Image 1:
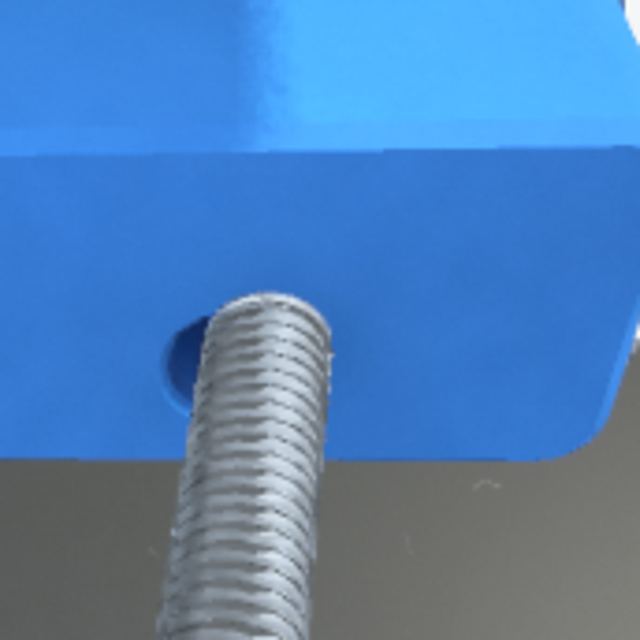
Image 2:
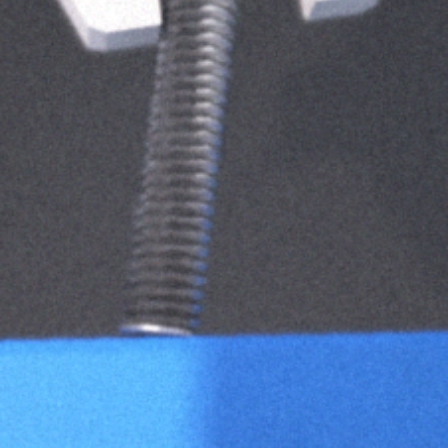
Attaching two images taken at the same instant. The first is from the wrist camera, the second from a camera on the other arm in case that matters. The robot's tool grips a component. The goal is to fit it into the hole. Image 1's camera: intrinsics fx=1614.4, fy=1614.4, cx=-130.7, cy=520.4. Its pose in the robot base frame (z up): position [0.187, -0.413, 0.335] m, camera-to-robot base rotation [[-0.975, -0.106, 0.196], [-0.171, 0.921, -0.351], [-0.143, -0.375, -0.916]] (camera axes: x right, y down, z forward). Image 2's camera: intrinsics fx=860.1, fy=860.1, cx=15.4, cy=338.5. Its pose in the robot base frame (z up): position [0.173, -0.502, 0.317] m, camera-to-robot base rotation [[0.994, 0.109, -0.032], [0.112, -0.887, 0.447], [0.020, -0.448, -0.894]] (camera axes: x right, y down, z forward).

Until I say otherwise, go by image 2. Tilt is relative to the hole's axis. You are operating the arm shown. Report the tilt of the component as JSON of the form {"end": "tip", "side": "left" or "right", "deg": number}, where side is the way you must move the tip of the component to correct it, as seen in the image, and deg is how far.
{"end": "tip", "side": "right", "deg": 9}

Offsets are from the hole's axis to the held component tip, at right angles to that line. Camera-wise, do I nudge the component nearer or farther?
farther

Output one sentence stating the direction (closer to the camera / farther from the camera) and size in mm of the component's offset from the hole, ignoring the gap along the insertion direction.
The component is 3.5 mm closer to the camera.

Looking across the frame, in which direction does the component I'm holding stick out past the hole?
To the left.

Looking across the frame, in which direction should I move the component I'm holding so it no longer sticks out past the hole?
To the right.

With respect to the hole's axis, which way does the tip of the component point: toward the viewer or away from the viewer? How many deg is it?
3° toward

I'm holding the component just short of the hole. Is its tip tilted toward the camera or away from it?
Toward the camera.
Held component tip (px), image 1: (268, 338)
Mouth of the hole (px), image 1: (234, 369)
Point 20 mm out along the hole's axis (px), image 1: (261, 601)
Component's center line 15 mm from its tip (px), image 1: (246, 511)
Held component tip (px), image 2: (158, 337)
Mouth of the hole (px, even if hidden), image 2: (170, 349)
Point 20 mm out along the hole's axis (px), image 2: (164, 152)
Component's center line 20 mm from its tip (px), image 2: (183, 138)
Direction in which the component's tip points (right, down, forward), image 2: [-0.14, 0.98, -0.10]
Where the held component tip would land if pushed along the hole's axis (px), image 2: (158, 347)
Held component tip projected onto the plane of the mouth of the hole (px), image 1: (267, 328)
